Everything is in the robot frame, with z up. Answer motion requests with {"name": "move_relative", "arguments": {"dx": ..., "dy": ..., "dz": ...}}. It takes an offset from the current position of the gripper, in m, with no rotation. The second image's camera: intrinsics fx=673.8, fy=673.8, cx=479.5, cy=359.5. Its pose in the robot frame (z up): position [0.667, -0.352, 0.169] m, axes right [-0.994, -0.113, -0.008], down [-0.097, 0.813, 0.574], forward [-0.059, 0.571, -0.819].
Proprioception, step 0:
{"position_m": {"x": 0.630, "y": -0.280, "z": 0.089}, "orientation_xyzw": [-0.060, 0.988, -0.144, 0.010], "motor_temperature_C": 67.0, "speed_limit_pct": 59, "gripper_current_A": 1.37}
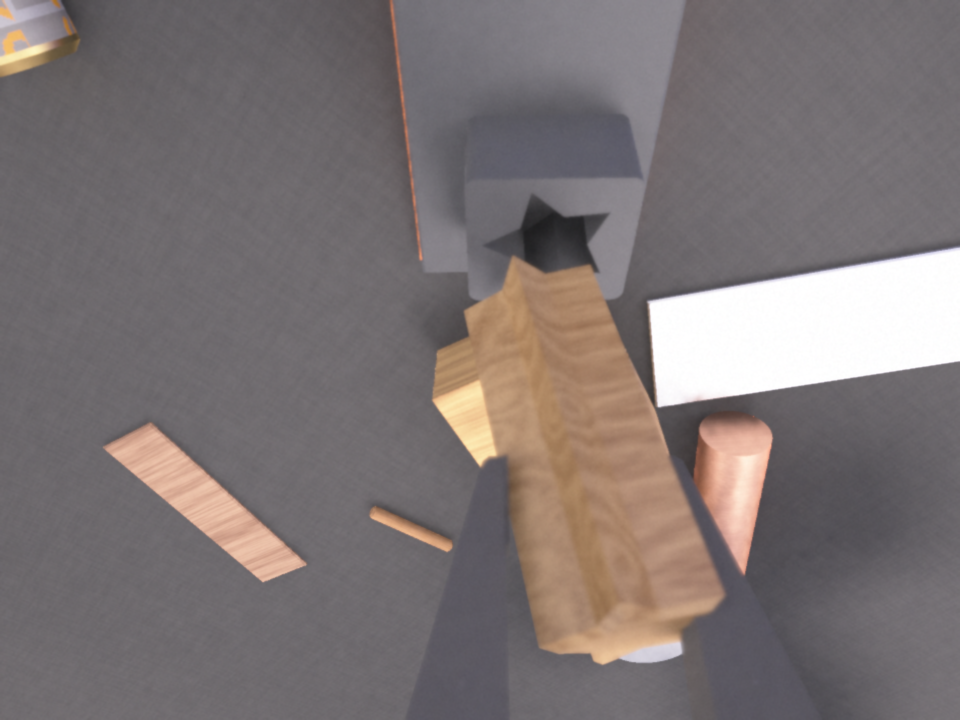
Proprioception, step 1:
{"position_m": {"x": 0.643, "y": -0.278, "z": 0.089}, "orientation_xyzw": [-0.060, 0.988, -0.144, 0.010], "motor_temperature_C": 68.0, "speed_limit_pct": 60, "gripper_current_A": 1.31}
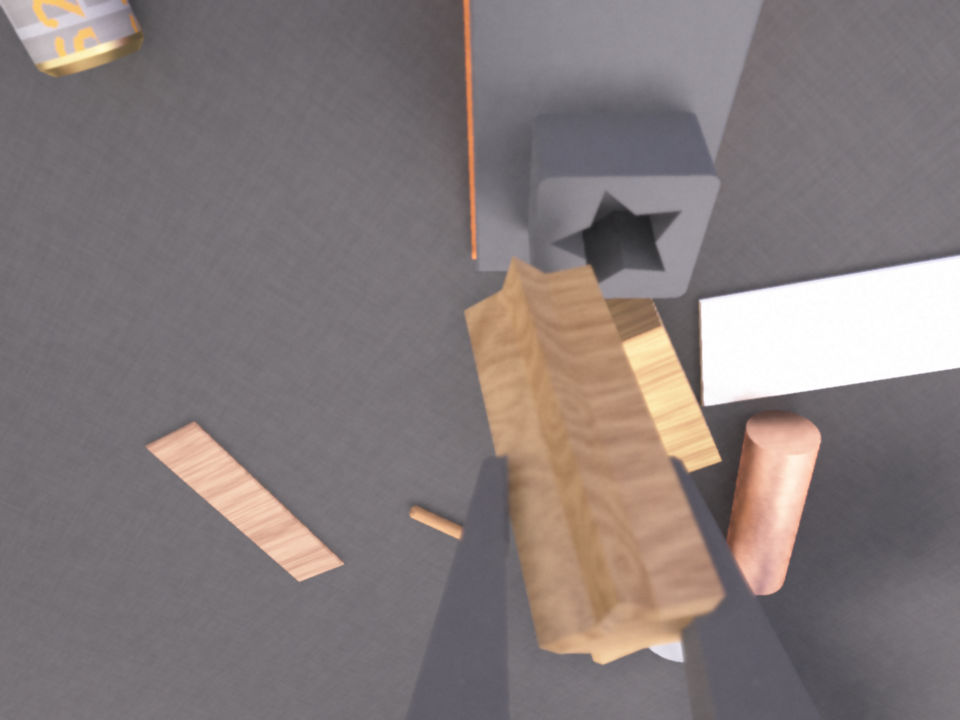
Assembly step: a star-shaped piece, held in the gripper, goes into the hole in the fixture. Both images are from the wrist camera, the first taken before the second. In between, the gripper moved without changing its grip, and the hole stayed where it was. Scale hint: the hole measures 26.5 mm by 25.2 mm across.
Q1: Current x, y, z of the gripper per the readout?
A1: {"x": 0.643, "y": -0.278, "z": 0.089}
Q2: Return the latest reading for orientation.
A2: [-0.060, 0.988, -0.144, 0.010]
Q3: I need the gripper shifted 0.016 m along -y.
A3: {"name": "move_relative", "arguments": {"dx": 0.000, "dy": -0.016, "dz": 0.000}}
